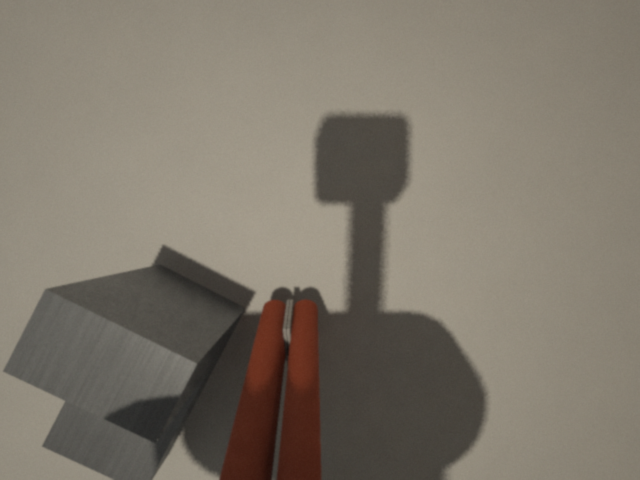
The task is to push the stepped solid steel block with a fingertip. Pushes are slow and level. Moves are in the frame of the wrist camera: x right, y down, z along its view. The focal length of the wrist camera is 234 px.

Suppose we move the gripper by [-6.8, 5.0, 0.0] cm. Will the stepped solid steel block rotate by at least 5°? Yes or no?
Yes

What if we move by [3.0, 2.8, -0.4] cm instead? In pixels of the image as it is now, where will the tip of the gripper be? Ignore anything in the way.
[355, 381]
